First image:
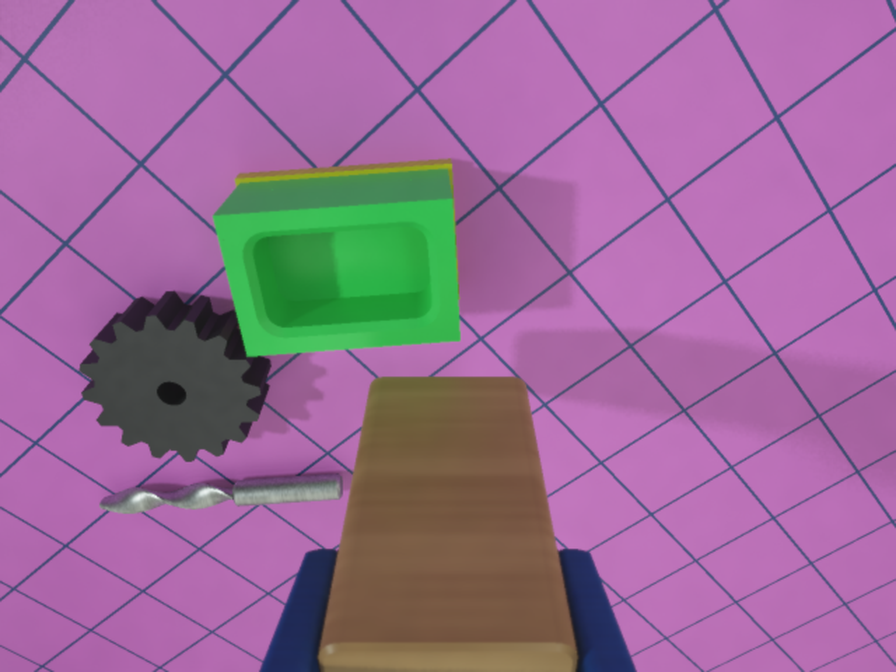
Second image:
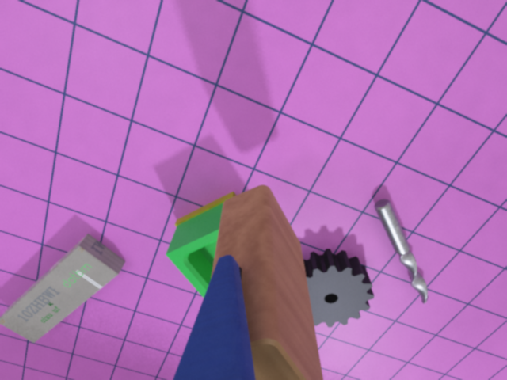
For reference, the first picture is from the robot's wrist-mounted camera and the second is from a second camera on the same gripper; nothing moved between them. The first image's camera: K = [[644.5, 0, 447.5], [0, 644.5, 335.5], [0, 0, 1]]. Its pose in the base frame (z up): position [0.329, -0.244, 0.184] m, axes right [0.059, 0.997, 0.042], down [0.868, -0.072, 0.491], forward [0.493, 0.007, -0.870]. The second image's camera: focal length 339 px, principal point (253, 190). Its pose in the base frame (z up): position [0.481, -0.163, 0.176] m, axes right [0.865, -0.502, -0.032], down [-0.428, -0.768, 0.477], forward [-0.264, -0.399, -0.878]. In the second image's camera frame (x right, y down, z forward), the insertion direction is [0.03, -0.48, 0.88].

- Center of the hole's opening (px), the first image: (344, 282)
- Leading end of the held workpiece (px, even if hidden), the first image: (447, 411)
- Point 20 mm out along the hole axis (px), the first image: (335, 319)
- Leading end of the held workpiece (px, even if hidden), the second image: (263, 224)
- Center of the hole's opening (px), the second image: (224, 276)
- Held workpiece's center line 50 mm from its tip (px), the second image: (265, 308)
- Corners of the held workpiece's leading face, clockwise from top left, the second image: (222, 202), (265, 183), (300, 246), (260, 260)
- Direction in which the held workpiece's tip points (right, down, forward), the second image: [0.01, -0.51, 0.86]
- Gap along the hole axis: 6 mm
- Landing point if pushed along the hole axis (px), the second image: (263, 217)
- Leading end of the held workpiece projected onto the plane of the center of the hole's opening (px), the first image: (447, 398)
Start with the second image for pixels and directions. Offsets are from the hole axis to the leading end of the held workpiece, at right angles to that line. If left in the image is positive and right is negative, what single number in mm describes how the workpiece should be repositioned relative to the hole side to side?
+17 mm
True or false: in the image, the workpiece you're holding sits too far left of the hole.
False
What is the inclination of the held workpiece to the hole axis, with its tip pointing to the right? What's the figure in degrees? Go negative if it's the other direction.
-1
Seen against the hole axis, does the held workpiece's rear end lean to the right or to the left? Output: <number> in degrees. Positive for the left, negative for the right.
-1
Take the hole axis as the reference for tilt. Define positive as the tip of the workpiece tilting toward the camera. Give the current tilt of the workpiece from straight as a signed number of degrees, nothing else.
2
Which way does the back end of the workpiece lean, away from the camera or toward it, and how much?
Away from the camera, 2 degrees.
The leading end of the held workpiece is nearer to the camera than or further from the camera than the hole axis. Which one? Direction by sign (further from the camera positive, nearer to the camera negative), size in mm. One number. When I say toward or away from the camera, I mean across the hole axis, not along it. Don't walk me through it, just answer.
-41
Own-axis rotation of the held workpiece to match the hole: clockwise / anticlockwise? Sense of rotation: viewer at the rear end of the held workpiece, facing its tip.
Anticlockwise
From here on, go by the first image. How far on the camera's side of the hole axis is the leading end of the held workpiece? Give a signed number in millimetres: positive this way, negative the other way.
-34
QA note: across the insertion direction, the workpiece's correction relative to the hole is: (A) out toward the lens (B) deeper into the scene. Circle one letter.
A
